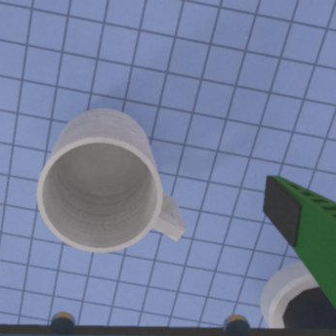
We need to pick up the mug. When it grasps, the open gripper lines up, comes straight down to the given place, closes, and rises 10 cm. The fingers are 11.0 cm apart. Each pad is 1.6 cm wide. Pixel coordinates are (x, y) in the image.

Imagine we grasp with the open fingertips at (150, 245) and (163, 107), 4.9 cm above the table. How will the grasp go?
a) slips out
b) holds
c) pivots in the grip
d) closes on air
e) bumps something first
b
